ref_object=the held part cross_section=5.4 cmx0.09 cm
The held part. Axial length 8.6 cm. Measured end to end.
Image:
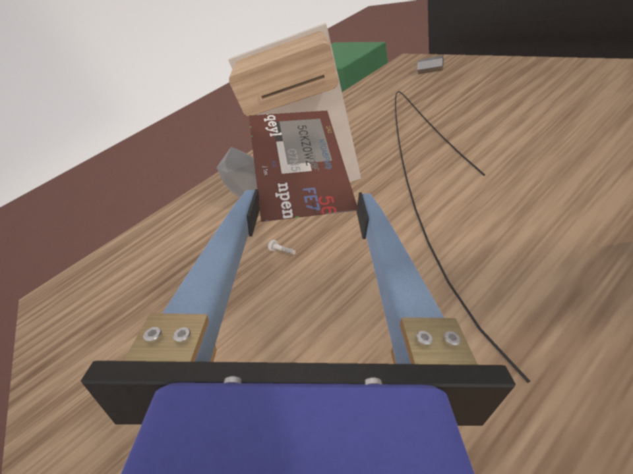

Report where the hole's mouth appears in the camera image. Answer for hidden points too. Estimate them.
x=292, y=87

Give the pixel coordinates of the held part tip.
x=288, y=113

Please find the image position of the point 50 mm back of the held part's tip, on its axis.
x=300, y=167

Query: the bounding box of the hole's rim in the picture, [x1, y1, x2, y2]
[260, 74, 324, 99]

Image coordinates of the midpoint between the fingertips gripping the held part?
x=308, y=200

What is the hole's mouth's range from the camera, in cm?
28.2 cm

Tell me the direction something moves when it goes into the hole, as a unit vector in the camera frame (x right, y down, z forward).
[-0.07, -0.70, 0.71]

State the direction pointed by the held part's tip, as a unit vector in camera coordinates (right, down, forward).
[-0.19, -0.85, 0.48]

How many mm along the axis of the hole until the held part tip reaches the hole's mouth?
61.0 mm

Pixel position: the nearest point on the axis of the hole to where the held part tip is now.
x=293, y=116

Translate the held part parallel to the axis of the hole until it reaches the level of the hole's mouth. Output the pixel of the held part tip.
x=288, y=83

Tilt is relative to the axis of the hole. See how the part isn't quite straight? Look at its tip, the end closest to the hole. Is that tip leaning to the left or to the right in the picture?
Left

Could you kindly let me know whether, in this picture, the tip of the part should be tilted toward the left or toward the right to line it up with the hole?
The tip should be tilted toward the right.

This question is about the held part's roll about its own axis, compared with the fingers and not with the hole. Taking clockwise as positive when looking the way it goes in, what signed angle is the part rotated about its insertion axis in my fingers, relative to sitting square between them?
2°

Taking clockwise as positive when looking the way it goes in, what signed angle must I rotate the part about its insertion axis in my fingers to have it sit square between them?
-2°

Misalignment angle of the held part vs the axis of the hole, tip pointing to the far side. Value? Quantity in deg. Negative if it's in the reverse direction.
-16

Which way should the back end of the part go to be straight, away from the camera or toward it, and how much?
Toward the camera, 16 degrees.

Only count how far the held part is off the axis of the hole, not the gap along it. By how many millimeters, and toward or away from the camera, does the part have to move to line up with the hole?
2.5 mm away from the camera.

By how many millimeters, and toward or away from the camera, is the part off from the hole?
2.5 mm toward the camera.

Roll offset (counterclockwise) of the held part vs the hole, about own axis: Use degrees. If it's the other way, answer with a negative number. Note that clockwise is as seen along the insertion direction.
-18

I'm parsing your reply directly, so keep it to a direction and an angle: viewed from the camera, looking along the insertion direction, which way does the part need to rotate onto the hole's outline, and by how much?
counterclockwise 18°

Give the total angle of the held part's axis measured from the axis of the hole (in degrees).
17°
